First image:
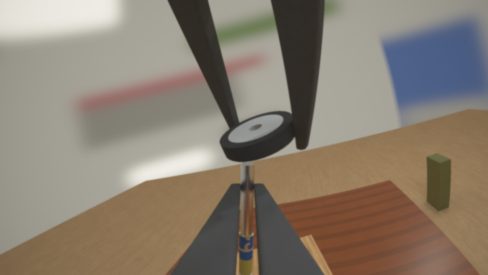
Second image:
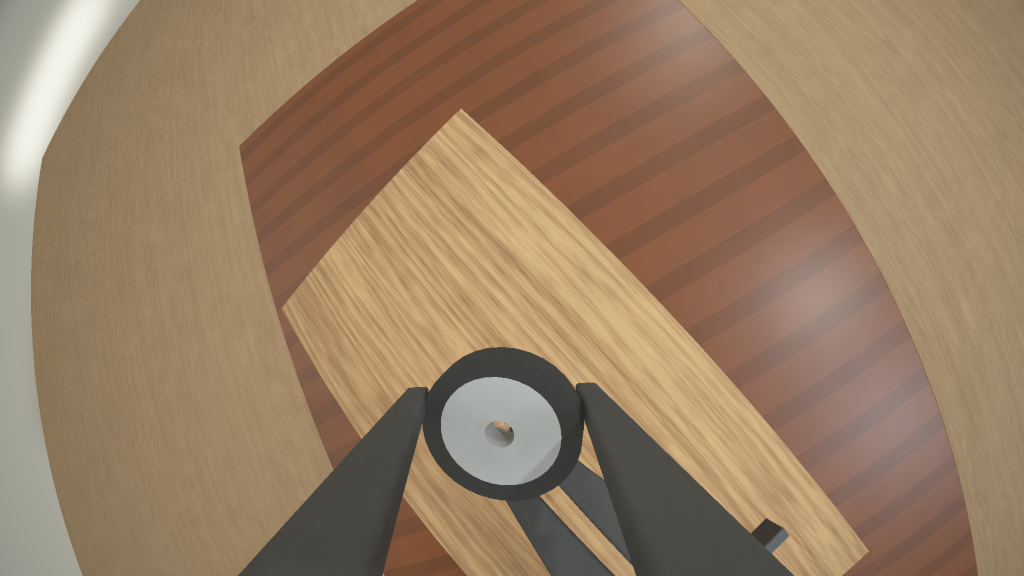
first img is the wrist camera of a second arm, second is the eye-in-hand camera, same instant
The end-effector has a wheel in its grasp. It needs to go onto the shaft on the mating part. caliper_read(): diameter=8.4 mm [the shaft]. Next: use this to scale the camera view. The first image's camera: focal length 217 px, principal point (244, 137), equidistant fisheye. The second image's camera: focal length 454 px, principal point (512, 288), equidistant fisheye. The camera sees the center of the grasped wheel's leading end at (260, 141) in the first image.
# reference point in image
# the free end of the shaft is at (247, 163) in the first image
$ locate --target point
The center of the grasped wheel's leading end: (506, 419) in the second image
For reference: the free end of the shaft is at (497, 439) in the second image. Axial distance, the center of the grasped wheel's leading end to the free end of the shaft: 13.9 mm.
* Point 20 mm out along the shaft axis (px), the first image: (248, 131)
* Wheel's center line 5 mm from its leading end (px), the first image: (257, 134)
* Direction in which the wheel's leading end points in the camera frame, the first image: [0.36, 0.87, 0.35]
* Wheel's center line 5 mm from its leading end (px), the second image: (502, 427)
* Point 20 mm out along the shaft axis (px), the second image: (489, 443)
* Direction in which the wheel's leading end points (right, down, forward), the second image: [0.20, -0.17, 0.97]
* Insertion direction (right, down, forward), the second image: [0.08, 0.27, 0.96]
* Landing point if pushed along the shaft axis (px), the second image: (510, 419)
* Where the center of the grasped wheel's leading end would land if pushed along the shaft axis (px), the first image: (260, 163)

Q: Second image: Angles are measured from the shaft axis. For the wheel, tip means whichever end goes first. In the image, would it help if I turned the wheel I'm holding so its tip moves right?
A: No

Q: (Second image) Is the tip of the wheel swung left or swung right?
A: It's swung right.

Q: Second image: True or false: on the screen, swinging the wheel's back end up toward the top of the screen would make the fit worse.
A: False

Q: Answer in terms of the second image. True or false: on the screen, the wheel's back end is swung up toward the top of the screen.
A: False

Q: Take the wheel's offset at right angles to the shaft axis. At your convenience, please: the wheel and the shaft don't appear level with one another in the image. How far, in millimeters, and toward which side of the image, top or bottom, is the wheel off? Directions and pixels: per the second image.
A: Toward the top, 6.9 mm

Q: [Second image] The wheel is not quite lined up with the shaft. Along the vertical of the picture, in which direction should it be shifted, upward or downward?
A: Downward
